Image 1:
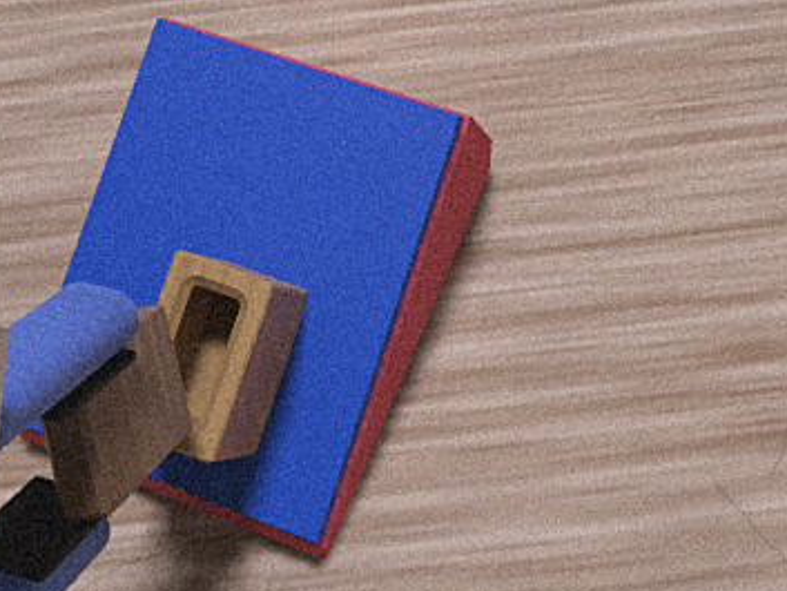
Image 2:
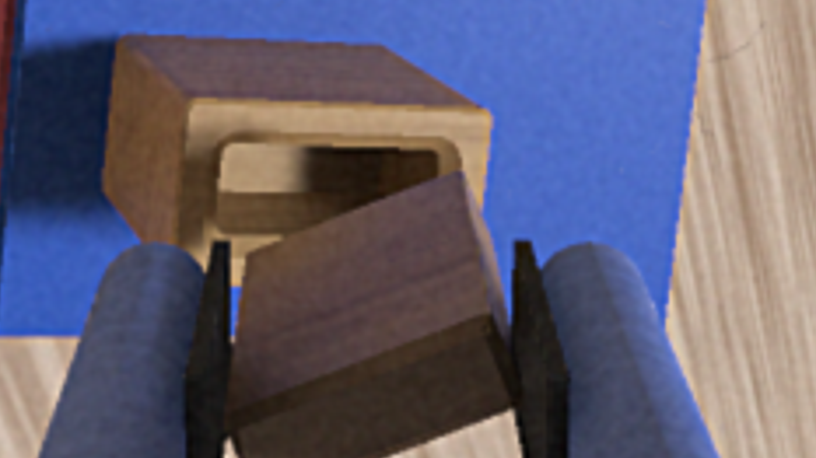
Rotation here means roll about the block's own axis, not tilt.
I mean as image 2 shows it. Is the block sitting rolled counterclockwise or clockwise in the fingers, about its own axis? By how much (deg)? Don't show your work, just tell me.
Counterclockwise, 22 deg

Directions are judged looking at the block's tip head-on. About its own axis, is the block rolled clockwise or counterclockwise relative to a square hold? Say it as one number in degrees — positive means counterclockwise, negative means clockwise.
-22

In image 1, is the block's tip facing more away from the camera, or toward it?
Away

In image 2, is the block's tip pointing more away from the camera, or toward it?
Away
